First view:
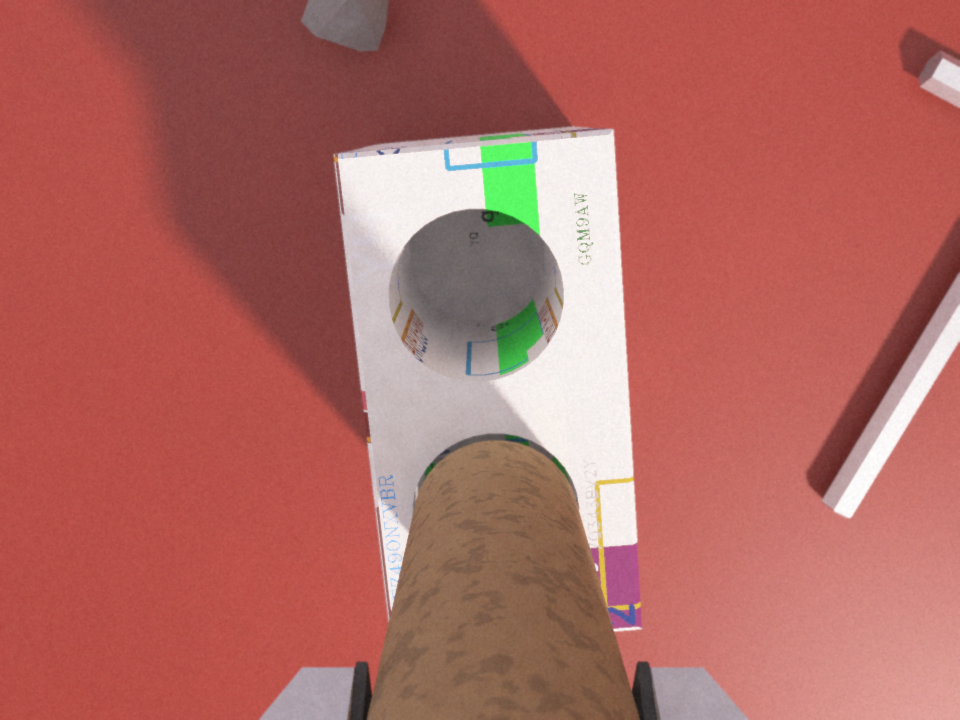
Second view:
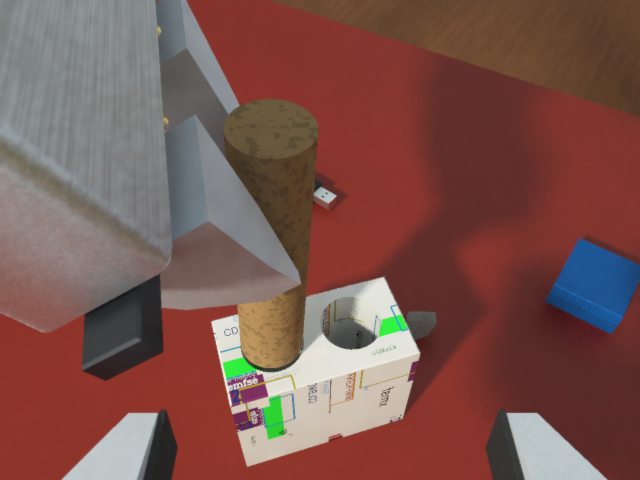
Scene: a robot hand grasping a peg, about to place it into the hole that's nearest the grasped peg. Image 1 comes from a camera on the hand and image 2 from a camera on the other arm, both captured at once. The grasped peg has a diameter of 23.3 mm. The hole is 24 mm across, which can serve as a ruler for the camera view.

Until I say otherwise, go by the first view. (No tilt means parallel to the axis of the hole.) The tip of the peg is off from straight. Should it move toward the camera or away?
toward
